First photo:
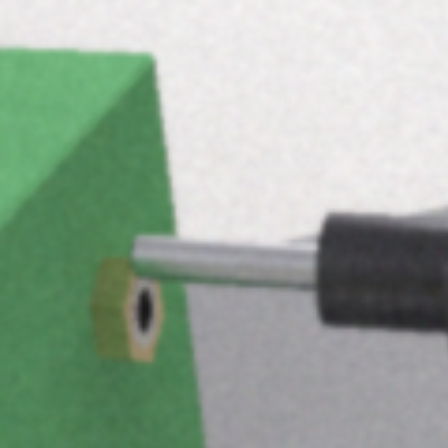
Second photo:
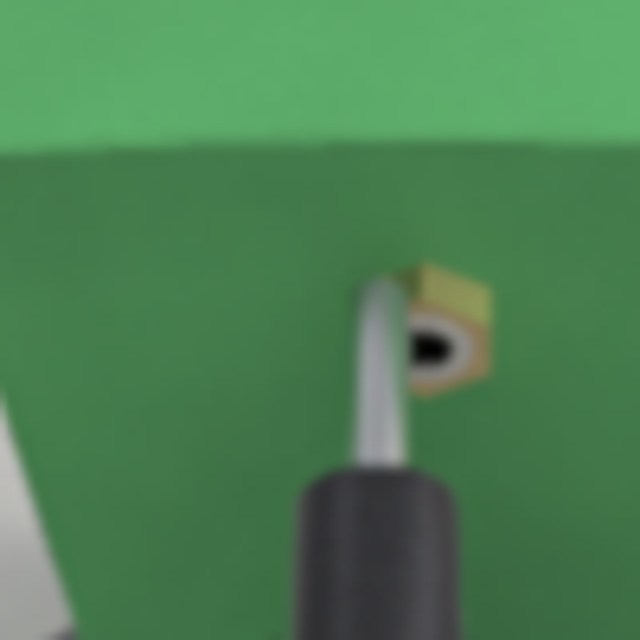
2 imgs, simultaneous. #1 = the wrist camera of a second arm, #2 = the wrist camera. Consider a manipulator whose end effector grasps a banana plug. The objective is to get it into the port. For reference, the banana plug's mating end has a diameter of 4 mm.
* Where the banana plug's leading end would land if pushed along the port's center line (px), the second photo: (378, 283)
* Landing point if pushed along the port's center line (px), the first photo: (124, 256)
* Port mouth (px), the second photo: (423, 349)
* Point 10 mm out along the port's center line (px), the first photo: (246, 317)
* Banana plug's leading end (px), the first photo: (133, 257)
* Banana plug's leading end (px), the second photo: (378, 292)
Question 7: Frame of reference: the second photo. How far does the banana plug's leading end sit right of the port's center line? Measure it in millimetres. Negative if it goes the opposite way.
-3.3
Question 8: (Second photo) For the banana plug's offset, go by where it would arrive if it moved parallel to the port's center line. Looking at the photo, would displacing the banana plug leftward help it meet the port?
No
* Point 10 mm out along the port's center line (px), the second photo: (419, 461)
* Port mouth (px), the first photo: (144, 311)
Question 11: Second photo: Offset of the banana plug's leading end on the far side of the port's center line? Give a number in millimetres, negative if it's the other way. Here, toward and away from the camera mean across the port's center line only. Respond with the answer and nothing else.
-6.5
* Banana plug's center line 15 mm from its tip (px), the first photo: (295, 267)
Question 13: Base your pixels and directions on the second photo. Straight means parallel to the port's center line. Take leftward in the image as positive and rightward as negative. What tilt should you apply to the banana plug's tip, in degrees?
-2°
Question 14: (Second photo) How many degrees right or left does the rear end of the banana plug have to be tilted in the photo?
2° left.
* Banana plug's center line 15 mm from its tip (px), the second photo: (376, 472)
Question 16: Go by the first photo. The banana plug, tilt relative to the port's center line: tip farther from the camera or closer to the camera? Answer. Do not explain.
Closer
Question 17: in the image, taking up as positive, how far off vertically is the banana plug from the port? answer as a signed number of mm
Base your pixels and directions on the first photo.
+4.7 mm
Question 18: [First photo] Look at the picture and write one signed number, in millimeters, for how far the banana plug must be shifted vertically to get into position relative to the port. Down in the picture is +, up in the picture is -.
+4.7 mm
